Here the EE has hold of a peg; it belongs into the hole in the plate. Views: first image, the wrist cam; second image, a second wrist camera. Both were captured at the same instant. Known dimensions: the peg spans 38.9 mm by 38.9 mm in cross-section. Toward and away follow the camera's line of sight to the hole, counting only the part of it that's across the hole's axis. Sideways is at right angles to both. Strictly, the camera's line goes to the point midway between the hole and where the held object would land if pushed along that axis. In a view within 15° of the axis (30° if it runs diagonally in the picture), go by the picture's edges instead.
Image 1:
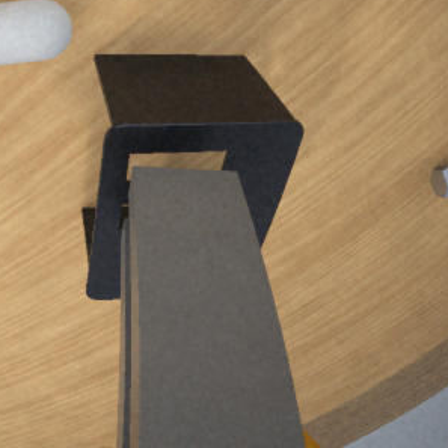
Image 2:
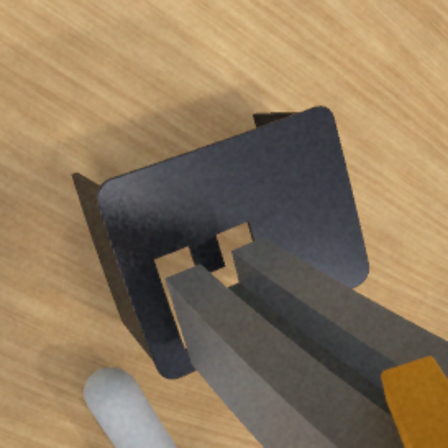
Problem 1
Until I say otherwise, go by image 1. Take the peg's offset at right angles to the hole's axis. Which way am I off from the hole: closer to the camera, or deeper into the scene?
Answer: Closer to the camera.
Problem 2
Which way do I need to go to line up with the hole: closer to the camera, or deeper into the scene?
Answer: Deeper into the scene.
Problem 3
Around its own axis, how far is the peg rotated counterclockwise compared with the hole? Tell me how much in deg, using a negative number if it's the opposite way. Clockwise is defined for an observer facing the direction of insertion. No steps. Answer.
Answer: 0
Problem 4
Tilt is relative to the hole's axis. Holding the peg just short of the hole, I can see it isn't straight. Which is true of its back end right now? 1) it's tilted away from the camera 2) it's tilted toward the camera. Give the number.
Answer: 2
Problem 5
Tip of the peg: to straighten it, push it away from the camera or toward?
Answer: Toward
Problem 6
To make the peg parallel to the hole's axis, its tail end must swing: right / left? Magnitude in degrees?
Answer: right, 7°
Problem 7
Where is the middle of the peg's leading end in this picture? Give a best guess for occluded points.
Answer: (176, 209)
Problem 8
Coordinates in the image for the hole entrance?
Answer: (172, 192)
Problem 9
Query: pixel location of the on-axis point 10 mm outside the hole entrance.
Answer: (177, 209)
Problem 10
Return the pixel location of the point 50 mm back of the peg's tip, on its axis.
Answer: (189, 314)
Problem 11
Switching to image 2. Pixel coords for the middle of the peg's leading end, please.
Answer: (227, 302)
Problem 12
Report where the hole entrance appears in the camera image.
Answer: (217, 287)
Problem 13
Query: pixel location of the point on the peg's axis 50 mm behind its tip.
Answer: (306, 370)
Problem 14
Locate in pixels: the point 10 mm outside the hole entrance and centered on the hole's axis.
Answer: (229, 294)
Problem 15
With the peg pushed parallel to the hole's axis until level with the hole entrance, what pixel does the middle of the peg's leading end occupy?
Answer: (213, 293)
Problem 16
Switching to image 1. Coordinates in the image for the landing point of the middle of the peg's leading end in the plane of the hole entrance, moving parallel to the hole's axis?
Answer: (169, 188)
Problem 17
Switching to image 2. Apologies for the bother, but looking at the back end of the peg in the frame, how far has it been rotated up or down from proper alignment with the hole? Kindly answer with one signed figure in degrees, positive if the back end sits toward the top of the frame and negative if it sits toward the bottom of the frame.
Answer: -8°
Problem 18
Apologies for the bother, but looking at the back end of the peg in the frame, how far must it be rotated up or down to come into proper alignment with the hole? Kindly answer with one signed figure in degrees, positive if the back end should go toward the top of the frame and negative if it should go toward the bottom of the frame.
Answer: +8°
